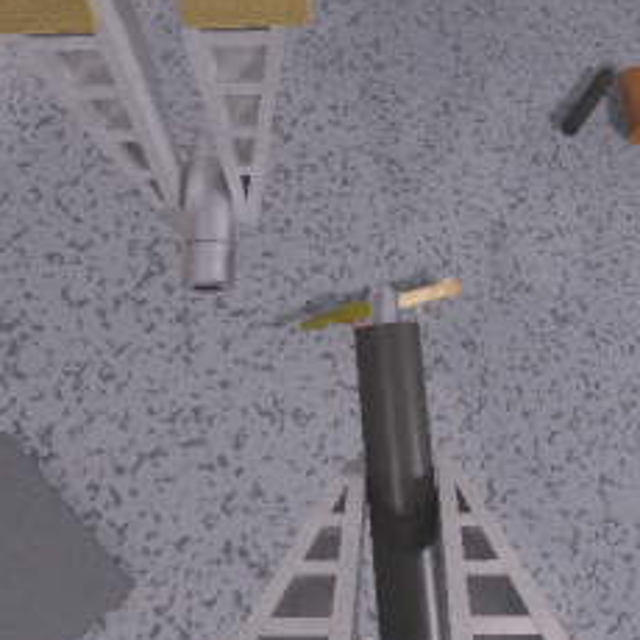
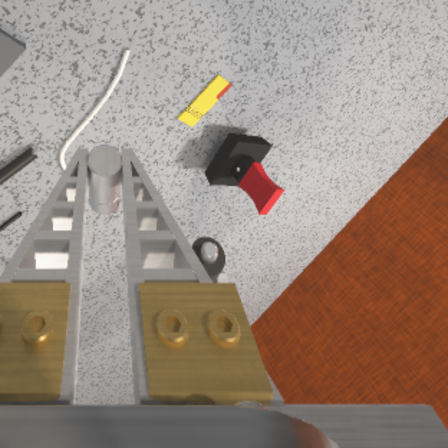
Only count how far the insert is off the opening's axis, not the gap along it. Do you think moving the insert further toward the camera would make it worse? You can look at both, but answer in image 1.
Yes
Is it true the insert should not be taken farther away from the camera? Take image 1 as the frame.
No
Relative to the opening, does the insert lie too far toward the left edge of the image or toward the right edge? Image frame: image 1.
It lies too far toward the right edge.
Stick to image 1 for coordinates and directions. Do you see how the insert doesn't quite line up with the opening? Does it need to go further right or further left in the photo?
It needs to go further left.
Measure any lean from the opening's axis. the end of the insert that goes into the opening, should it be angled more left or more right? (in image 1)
right
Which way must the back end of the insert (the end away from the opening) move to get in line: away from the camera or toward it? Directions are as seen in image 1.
Toward it
